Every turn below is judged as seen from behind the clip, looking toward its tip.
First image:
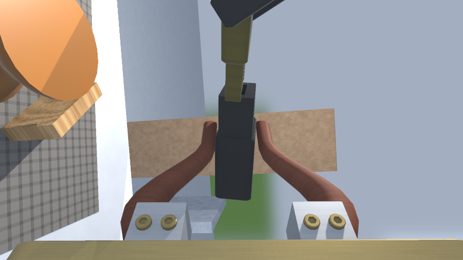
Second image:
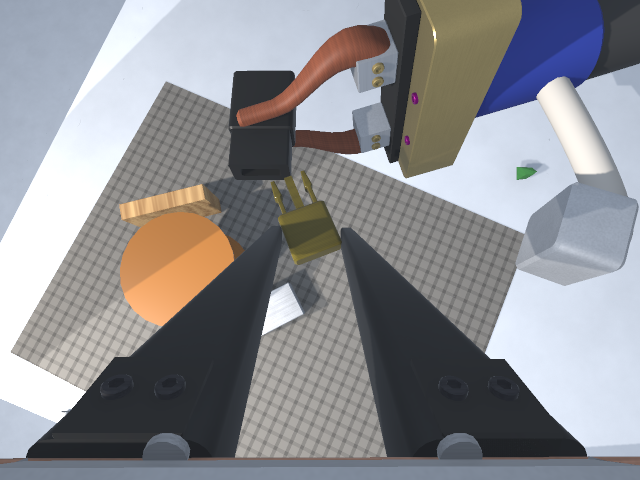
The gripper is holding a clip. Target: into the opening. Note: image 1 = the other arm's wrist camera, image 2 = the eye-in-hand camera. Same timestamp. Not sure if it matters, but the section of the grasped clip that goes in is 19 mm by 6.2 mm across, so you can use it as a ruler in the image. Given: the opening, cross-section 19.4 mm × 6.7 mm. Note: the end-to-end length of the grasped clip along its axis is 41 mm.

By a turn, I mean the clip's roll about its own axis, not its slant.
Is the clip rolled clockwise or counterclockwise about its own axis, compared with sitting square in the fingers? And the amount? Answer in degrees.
4° counterclockwise

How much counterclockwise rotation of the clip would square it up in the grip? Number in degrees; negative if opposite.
-4
